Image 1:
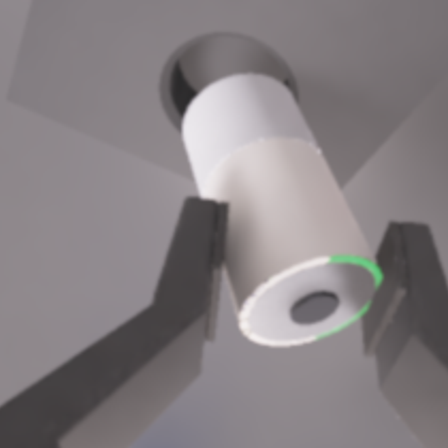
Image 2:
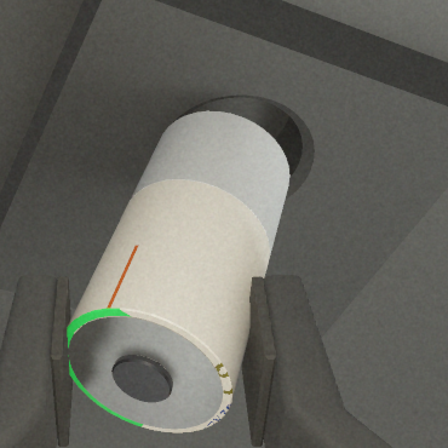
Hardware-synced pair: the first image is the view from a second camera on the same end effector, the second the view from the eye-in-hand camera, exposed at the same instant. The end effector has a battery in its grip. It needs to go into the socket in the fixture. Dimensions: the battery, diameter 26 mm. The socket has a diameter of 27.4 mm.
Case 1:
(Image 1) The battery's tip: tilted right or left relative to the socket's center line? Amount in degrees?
left, 18°
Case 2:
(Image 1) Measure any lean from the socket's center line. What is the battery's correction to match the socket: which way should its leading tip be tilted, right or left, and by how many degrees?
Right, 18 degrees
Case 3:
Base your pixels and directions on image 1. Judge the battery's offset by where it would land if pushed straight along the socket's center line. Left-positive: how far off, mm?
-3 mm
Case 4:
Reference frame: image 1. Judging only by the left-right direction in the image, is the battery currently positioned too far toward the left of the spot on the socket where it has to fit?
No
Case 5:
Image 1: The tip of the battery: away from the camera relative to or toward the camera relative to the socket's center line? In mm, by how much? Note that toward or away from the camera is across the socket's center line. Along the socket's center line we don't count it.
away, 3 mm
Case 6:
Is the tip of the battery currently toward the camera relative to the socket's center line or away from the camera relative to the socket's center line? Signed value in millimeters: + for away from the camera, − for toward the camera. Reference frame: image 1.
+3
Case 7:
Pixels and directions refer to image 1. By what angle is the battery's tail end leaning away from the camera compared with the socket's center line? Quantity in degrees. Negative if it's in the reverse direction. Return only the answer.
+1
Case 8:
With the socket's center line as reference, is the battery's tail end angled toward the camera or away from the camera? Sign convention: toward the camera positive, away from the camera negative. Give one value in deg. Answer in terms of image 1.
-1
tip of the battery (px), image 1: [240, 123]
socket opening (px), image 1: [229, 98]
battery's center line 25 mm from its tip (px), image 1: [272, 202]
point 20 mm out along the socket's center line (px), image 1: [221, 154]
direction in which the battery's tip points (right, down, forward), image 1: [-0.29, -0.76, 0.58]
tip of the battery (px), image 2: [222, 166]
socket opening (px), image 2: [235, 159]
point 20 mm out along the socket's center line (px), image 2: [246, 231]
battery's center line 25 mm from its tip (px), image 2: [188, 255]
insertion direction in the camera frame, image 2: [0.00, -0.57, 0.82]
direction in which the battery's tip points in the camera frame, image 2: [0.32, -0.52, 0.79]
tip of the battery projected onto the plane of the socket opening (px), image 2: [219, 148]
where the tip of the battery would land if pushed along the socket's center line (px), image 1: [242, 110]
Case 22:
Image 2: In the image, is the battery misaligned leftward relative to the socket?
Yes
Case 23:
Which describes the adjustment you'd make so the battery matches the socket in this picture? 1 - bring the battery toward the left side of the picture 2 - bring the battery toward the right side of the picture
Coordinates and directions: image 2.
2
